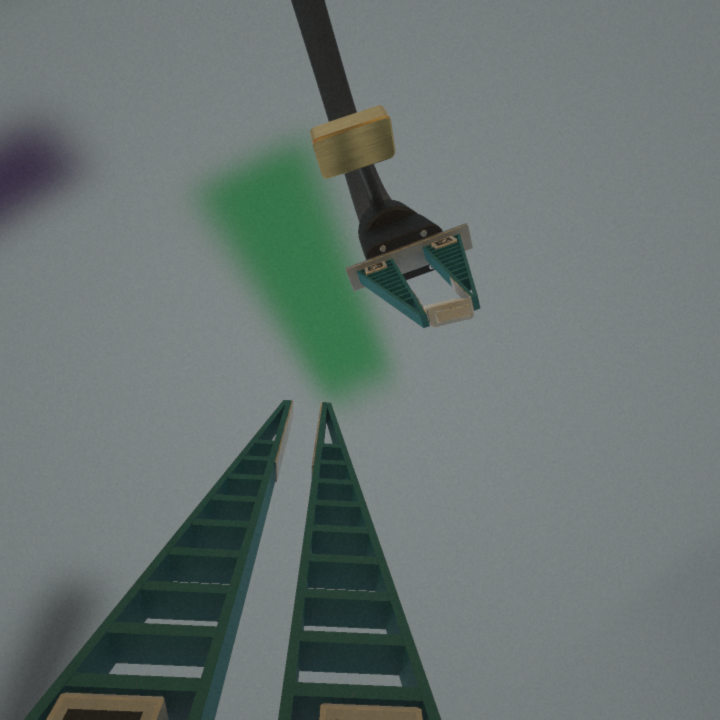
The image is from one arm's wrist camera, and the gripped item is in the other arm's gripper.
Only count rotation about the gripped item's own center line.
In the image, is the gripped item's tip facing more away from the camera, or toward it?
Toward
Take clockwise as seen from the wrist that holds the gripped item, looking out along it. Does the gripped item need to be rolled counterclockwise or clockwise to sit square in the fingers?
Clockwise
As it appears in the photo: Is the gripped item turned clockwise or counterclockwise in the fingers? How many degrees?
6° clockwise
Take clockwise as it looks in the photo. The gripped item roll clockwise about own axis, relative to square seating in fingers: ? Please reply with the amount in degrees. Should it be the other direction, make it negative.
6
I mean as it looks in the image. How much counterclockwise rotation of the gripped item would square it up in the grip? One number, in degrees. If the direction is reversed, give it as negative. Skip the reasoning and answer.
6
